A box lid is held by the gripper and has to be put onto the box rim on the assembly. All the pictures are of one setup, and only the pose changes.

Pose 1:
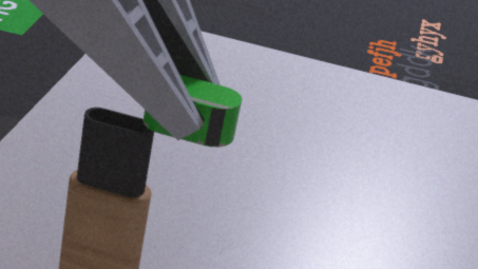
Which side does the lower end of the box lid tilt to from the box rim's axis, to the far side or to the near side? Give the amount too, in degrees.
0°
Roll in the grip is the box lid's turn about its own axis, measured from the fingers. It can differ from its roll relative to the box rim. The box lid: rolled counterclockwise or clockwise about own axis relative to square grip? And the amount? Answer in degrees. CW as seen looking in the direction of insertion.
0°
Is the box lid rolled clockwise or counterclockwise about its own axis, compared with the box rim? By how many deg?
0°
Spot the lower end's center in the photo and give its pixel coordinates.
[188, 129]
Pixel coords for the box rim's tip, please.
[119, 120]

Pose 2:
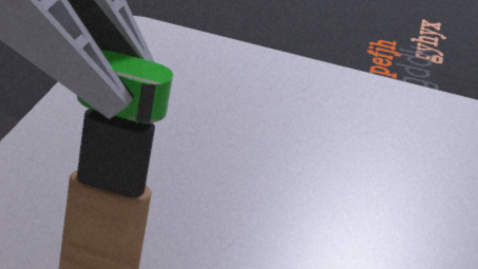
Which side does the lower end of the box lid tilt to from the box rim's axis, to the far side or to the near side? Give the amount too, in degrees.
0°
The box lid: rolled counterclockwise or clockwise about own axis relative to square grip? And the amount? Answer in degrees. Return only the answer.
0°
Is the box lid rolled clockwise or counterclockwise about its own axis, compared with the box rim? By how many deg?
0°
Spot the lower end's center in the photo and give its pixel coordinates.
[121, 105]
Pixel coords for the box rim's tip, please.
[119, 120]

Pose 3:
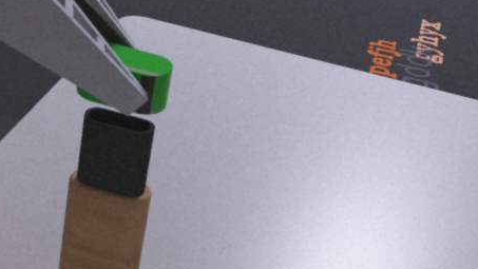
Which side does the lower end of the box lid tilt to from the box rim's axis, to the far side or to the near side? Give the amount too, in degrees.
1° to the far side
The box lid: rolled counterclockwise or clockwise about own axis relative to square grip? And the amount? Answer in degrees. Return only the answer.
22° clockwise
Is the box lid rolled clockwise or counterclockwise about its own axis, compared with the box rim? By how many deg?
0°
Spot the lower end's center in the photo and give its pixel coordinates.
[121, 97]
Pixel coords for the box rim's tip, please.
[119, 120]

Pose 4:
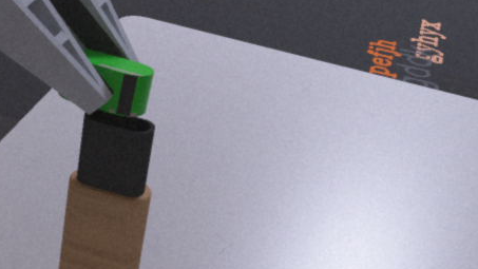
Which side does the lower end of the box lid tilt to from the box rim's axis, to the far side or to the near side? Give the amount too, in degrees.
10° to the near side
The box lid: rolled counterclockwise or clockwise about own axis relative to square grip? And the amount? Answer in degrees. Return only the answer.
0°
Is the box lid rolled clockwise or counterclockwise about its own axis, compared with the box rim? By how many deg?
0°
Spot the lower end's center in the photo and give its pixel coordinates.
[101, 102]
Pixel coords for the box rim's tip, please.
[119, 120]

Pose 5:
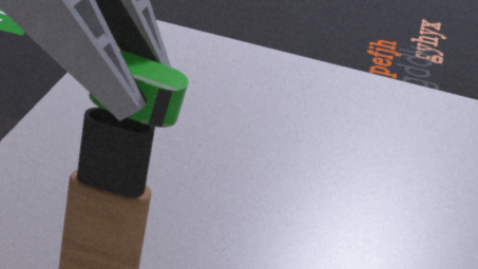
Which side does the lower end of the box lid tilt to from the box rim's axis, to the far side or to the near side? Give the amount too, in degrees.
1° to the far side
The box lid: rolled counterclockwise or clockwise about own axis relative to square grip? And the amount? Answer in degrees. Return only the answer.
4° counterclockwise
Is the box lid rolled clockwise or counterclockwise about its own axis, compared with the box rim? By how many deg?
2° counterclockwise
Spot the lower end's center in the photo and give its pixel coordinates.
[133, 107]
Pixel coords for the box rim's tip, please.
[119, 120]

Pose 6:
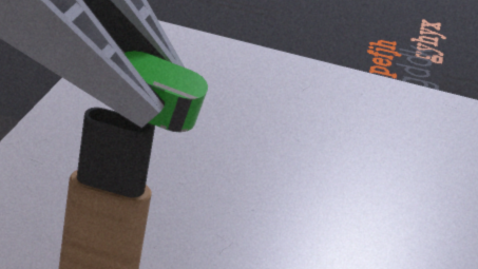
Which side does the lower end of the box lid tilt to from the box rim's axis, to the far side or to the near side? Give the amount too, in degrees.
9° to the far side
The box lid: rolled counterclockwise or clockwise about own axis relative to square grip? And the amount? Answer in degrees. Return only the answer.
4° counterclockwise
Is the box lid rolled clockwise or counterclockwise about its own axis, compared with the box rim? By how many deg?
3° counterclockwise
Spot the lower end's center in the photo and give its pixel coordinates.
[151, 108]
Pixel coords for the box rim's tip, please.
[119, 120]

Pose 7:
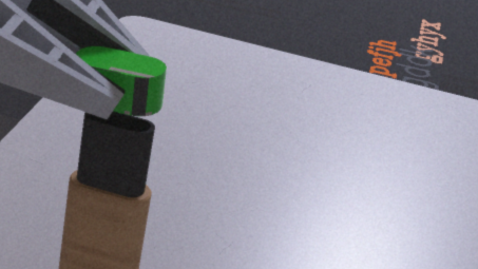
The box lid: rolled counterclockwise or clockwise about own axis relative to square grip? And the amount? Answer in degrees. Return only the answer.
1° clockwise
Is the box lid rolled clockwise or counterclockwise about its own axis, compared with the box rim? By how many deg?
0°
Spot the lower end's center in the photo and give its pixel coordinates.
[117, 100]
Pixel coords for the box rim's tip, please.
[119, 120]

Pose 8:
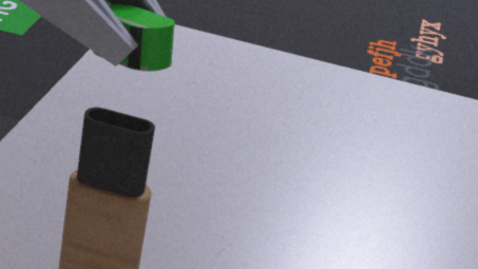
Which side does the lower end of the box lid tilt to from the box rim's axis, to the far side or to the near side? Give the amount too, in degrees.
8° to the near side
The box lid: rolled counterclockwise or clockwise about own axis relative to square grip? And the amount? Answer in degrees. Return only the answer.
31° clockwise
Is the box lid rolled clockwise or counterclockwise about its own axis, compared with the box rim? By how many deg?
31° clockwise
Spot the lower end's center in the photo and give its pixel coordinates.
[131, 58]
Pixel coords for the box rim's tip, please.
[119, 120]
